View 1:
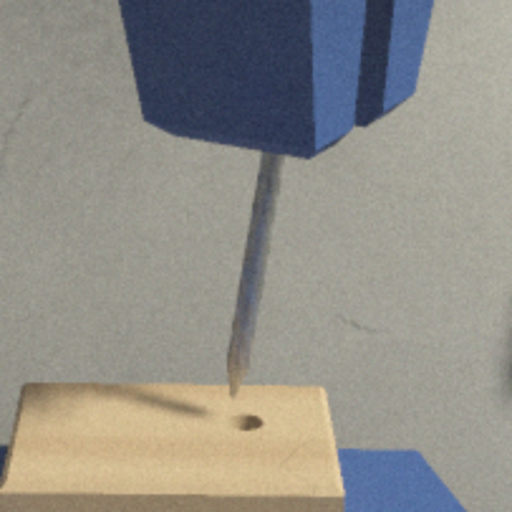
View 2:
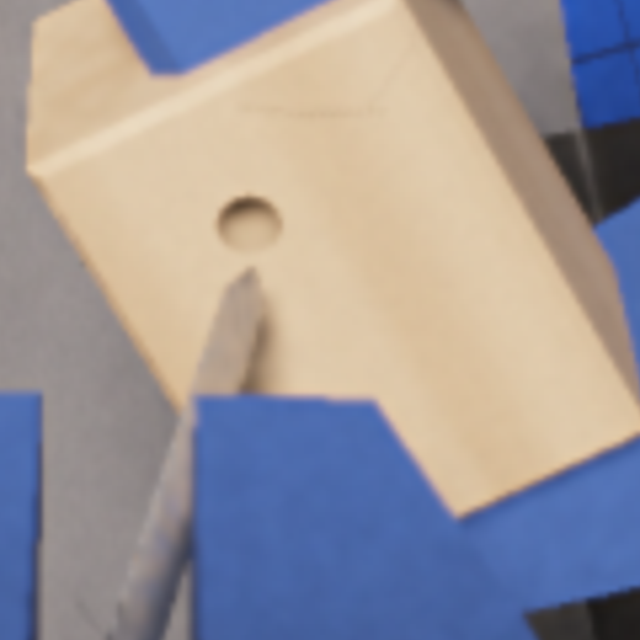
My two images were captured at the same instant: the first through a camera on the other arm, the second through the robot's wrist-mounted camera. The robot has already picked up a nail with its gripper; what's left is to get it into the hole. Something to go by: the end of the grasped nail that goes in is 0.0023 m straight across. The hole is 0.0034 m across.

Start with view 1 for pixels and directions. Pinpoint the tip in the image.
(232, 398)
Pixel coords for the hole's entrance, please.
(245, 422)
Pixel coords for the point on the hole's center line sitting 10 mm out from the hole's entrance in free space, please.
(247, 319)
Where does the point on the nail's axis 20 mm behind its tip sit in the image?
(268, 186)
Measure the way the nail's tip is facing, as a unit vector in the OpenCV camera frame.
[-0.16, 0.98, 0.06]
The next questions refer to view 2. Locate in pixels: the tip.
(253, 268)
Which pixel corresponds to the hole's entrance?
(249, 224)
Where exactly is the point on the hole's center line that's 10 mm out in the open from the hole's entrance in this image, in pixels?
(254, 330)
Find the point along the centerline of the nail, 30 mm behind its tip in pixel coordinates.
(152, 584)
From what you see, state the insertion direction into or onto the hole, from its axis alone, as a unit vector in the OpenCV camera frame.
[-0.01, -0.31, 0.95]
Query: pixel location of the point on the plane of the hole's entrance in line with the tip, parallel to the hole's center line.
(252, 247)
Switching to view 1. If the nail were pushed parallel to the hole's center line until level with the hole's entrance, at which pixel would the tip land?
(231, 419)
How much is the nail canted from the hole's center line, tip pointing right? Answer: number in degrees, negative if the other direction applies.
-8
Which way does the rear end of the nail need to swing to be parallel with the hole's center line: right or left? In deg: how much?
left, 8°
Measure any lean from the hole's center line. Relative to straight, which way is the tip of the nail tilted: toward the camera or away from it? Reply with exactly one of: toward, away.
toward
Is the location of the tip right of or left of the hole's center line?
left
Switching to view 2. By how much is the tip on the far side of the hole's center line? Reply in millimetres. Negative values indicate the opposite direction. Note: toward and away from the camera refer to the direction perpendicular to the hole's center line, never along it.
1.3
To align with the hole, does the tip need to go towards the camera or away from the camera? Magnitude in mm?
towards, 1.3 mm
